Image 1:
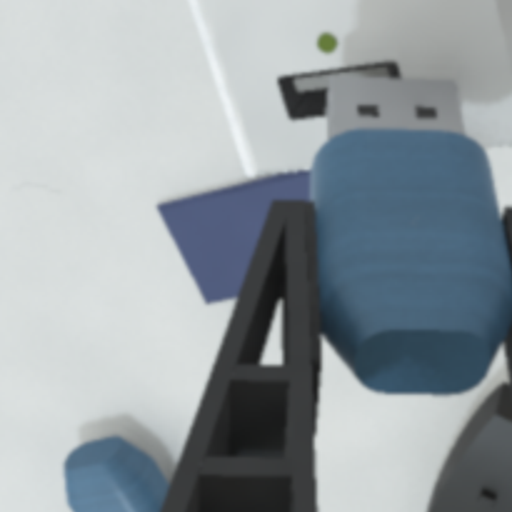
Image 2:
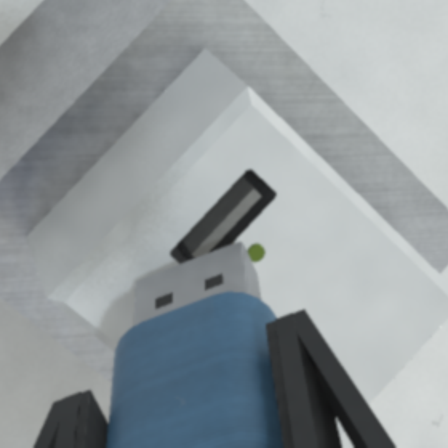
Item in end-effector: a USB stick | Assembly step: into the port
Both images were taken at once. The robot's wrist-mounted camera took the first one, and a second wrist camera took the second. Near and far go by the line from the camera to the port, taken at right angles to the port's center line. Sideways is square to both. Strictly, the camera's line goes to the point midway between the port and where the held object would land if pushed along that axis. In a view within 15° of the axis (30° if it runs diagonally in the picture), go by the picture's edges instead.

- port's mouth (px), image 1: [341, 91]
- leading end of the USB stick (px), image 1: [390, 96]
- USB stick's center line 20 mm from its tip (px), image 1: [406, 231]
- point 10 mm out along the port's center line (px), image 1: [316, 141]
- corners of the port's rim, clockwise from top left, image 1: [275, 76], [396, 59], [409, 106], [289, 121]
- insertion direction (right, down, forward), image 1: [0.23, -0.51, 0.83]
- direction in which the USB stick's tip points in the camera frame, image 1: [-0.05, -0.62, 0.79]
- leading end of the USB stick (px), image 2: [196, 277]
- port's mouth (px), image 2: [223, 223]
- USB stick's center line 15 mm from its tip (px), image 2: [200, 371]
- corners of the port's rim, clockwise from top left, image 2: [249, 166], [278, 194], [198, 280], [167, 253]
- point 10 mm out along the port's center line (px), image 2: [259, 270]
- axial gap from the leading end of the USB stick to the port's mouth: 2.9 mm
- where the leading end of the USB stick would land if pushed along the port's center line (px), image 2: [187, 263]
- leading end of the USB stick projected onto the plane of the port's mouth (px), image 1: [397, 82]
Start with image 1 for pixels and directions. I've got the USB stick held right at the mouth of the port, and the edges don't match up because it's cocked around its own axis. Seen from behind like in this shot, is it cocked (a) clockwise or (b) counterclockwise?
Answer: a
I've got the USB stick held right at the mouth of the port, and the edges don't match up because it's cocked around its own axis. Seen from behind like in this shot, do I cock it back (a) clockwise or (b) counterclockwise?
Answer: b
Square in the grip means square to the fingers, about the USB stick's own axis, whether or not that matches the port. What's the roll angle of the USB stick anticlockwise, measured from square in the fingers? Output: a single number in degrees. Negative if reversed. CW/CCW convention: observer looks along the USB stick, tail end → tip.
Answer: 0.0
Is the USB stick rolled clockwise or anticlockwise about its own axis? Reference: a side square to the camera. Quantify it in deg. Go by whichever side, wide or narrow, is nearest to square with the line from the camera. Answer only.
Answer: 10.5 deg clockwise
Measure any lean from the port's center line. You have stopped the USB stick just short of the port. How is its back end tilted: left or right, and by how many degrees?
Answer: Right, 17.3°
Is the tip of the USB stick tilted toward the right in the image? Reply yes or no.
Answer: no
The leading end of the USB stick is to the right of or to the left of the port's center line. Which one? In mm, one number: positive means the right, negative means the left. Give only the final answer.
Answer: 4.4
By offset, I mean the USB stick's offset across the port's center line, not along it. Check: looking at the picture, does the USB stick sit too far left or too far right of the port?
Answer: Too far right
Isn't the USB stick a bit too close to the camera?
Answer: Yes
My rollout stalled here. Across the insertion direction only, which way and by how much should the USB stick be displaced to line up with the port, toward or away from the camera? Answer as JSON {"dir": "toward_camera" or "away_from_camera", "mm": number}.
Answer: {"dir": "away_from_camera", "mm": 3.6}
